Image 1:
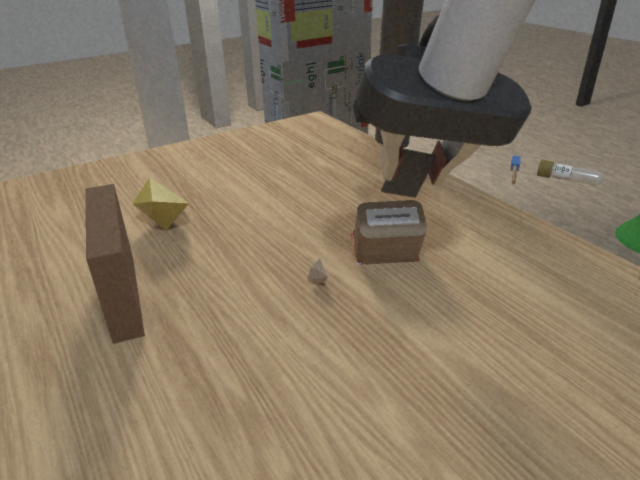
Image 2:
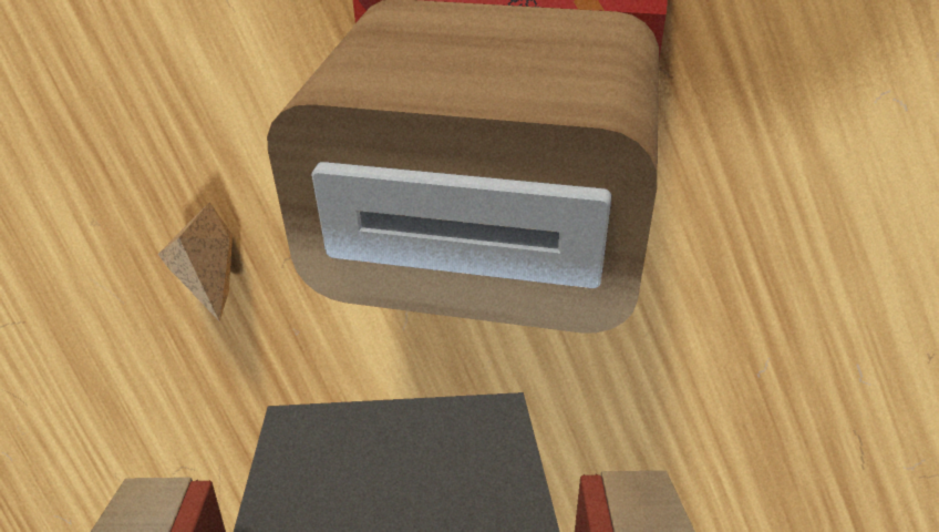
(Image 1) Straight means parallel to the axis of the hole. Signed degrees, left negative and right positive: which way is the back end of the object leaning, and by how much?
+11°
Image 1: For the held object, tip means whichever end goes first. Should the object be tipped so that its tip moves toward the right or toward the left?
Its tip should move toward the right.
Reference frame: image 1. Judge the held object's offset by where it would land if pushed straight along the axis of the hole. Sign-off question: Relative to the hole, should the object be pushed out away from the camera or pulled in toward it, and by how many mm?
Out away from the camera, 2.2 mm
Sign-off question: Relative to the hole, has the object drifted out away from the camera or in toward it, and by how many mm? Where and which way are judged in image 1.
In toward the camera, 2.2 mm
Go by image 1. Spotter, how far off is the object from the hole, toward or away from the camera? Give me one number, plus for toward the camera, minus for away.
+2.2 mm
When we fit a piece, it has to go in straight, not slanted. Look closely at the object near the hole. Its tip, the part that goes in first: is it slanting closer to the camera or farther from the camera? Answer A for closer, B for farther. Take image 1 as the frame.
A
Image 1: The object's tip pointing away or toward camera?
toward
